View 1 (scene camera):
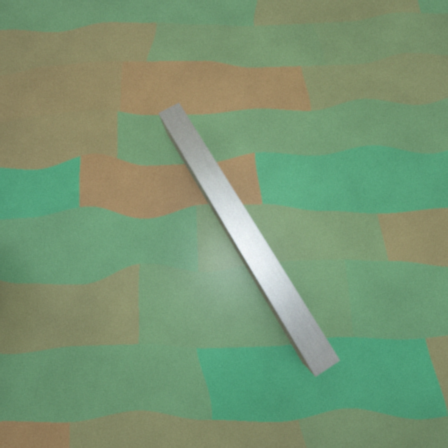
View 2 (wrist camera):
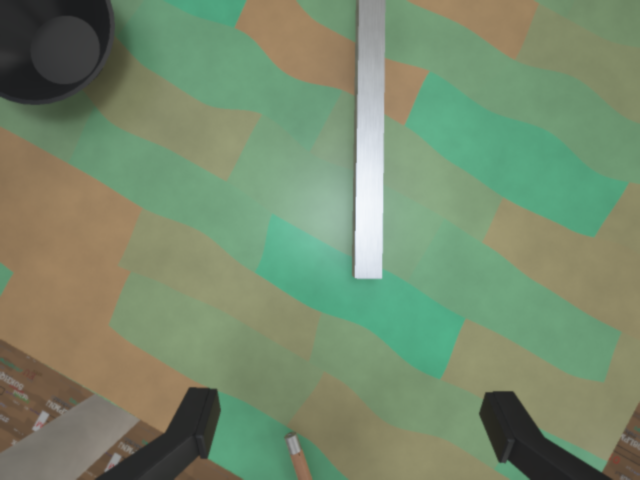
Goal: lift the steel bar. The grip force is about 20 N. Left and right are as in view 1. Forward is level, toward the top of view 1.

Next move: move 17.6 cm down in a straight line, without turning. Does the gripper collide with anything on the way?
No
